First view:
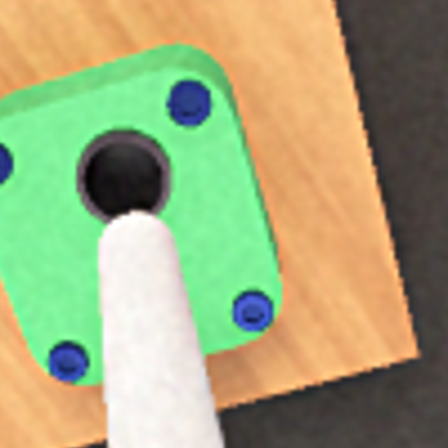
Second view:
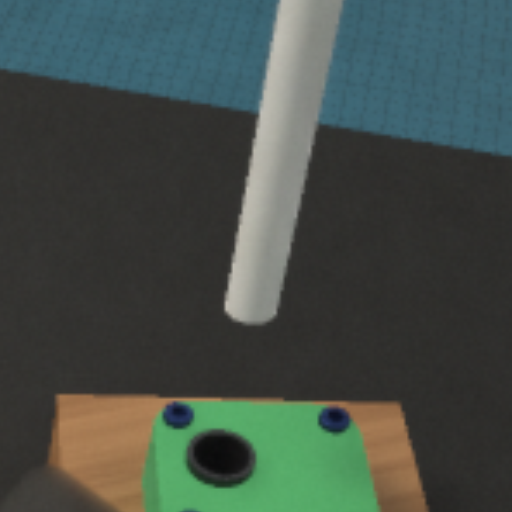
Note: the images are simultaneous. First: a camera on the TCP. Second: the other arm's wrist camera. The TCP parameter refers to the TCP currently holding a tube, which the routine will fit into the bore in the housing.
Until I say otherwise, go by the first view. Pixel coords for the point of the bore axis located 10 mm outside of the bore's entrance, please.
x=119, y=202
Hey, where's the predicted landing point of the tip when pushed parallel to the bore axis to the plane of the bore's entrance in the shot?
x=151, y=167
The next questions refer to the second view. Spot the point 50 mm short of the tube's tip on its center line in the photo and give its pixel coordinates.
x=300, y=54
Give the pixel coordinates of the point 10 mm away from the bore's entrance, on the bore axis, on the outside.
x=230, y=421
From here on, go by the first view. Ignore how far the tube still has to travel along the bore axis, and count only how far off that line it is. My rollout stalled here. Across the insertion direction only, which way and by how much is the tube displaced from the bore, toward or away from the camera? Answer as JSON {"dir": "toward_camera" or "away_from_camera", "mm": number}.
{"dir": "toward_camera", "mm": 2.9}
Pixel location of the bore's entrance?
x=123, y=181
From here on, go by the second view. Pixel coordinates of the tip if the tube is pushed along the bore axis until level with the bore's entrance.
x=215, y=438
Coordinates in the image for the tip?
x=250, y=308
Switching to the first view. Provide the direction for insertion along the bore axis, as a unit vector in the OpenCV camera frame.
[0.01, -0.51, 0.86]
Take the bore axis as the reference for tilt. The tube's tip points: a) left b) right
a
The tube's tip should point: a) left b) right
b
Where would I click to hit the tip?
x=137, y=251
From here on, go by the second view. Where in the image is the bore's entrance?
x=221, y=454
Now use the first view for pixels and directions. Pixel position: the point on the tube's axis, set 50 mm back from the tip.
x=160, y=410
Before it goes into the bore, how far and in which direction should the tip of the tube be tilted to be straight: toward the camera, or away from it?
5° toward the camera
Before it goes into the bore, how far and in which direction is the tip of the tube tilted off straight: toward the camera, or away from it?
5° away from the camera
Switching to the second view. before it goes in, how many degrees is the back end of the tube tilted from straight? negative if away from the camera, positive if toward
-6°
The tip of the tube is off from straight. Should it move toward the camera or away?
away
